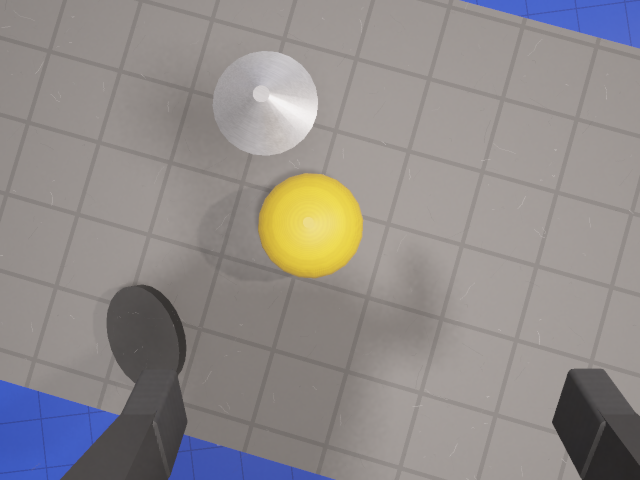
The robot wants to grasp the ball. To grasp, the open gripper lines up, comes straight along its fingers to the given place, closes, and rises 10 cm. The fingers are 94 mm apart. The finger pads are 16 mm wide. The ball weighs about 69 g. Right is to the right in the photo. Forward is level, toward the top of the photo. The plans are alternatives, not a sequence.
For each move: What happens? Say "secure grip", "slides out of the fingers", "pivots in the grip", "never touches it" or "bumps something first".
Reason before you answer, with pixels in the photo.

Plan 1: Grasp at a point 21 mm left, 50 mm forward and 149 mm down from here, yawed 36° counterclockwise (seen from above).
Open fingertips: (243, 276) and (375, 180)
Their height above the table: 30 mm
Way in: clear.
The fingers overlap it by 29 mm from their tips.
Width at the pads: 60 mm
Once gripped, the pads press on it head-on.
Weight: about 69 g
Center of mass: (310, 225)
The pads can hold that.
Answer: secure grip

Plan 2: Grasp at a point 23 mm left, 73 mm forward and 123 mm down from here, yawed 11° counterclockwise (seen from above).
Open fingertips: (215, 201) and (391, 164)
Their height above the table: 56 mm
Way in: clear.
The fingers overlap it by 8 mm from their tips.
They meet a corner or a slope.
That's too steep for friction to hold.
Answer: slides out of the fingers
